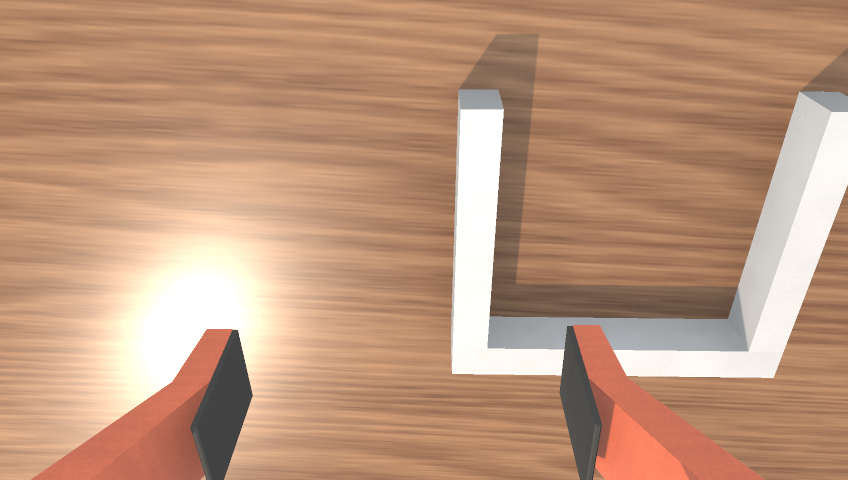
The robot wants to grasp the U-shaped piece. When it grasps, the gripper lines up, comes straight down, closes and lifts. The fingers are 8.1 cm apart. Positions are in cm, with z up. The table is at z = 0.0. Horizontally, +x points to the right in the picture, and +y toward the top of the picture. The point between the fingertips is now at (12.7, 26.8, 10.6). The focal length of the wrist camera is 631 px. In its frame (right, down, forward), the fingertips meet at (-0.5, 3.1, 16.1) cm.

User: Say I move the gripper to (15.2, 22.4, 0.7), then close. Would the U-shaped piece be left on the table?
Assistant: No.
